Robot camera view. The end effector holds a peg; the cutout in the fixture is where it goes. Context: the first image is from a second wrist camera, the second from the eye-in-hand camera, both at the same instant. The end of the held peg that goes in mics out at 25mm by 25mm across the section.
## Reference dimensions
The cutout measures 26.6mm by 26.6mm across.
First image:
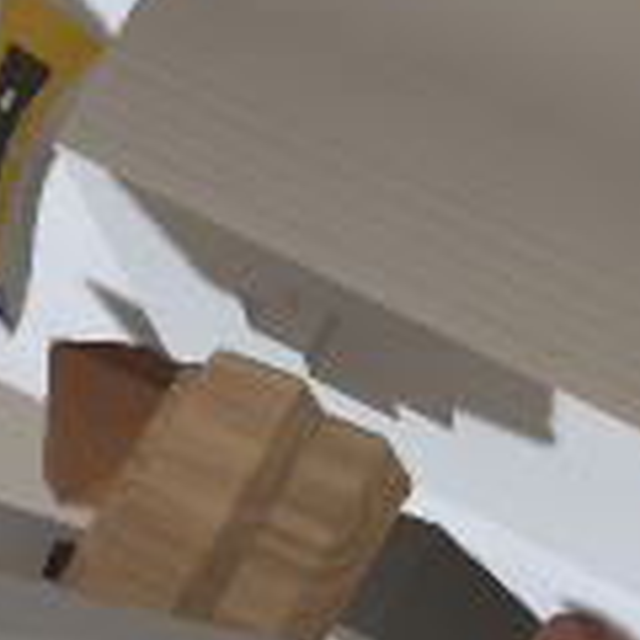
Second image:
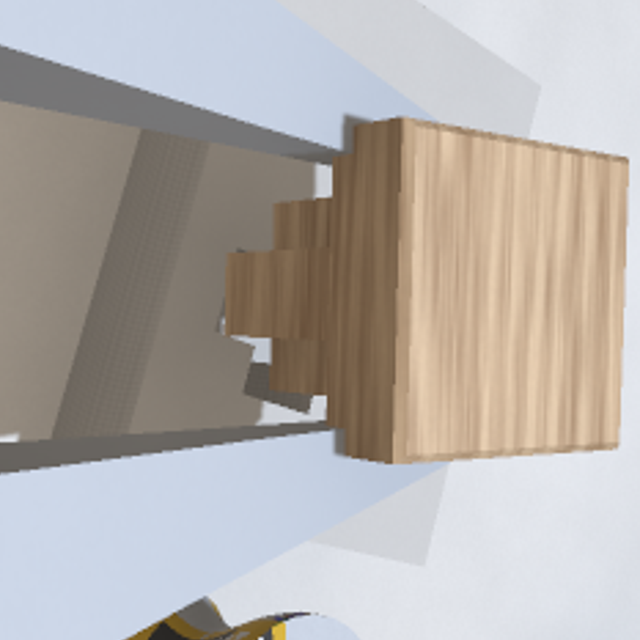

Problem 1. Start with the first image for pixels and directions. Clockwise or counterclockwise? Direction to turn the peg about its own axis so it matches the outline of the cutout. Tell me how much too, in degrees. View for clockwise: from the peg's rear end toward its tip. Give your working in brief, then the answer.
Across its tip, its midline runs from (212, 382) to (398, 457)
Matched to the cutout, that would run from (204, 369) to (402, 469)
So it's rolled about 16° counterclockwise
So: Clockwise, 16°

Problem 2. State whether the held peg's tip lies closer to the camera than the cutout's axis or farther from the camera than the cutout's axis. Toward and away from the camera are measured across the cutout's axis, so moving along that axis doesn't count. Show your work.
The first image: tip at (302, 418), cutout at (346, 360)
The second image: tip at (301, 298), cutout at (299, 317)
Let g be the gap along the axis, d the offset away from the first image's camera, and s the offset to the right in the first image
s ≈ -1.0 mm
In the first image it looks 7.3 mm out along the axis: 0.96 g + 0.27 d = 7.3
In the second image it looks 0.2 mm out along the axis: 0.6 g + 0.7 d + 0.38 s = 0.2
Solving: g = 9.7 mm, d = -7.5 mm
So: Closer

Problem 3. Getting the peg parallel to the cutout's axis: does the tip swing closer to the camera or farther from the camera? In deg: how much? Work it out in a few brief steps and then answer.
If it were straight, the peg would be seen about 77° from end-on
It's seen about 75° from end-on
Its rear end leans 77 - 75 = 2° closer to the camera, so its tip points farther from the camera
So: Closer, 2°
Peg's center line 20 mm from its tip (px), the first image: (206, 584)
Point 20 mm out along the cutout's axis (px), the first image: (255, 518)
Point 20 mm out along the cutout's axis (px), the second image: (388, 322)
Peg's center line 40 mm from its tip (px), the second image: (507, 298)
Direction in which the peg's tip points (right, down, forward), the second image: [-0.66, -0.04, 0.75]
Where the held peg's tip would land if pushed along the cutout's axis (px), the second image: (261, 296)
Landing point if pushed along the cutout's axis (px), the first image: (348, 338)

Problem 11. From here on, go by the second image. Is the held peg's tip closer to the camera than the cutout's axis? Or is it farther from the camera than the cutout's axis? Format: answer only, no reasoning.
Closer

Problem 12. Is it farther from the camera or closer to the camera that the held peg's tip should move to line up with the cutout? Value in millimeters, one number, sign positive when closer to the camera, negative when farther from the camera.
-6.9
